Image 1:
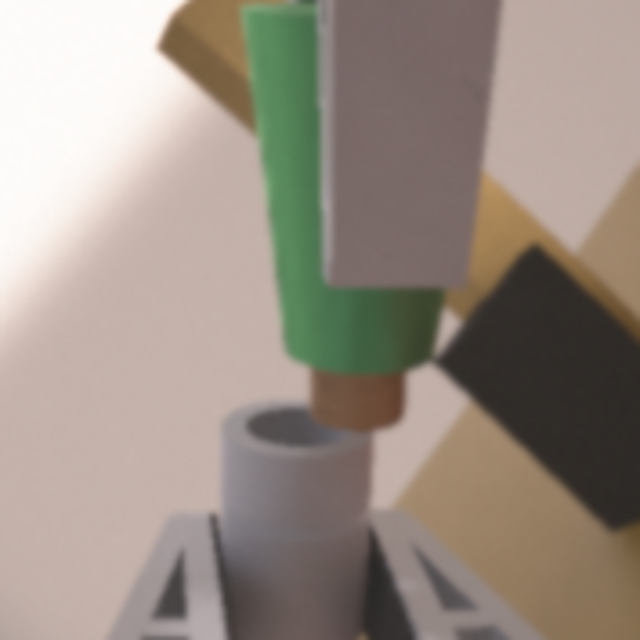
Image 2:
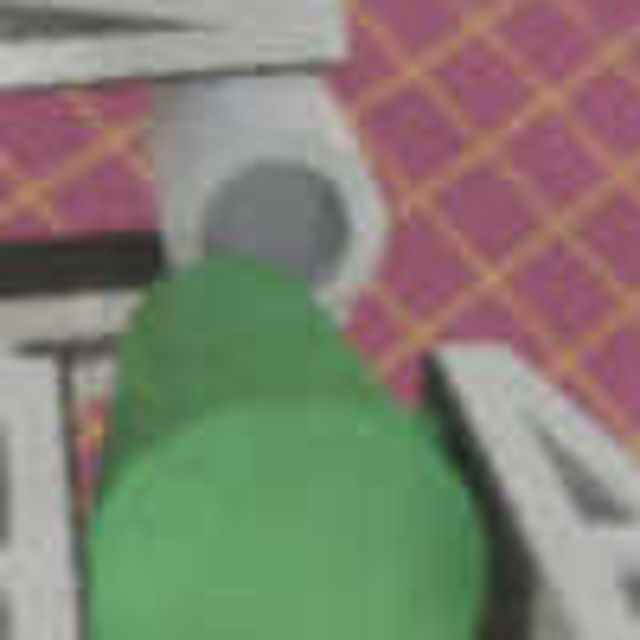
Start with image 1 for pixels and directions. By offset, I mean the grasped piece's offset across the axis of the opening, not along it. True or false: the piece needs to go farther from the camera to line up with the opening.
True
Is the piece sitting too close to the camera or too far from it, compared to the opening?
Too close
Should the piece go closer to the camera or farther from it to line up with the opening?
Farther
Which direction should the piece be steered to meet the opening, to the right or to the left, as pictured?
It should be steered to the left.
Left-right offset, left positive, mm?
-5.7 mm
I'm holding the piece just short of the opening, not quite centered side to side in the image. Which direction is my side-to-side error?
Rightward.
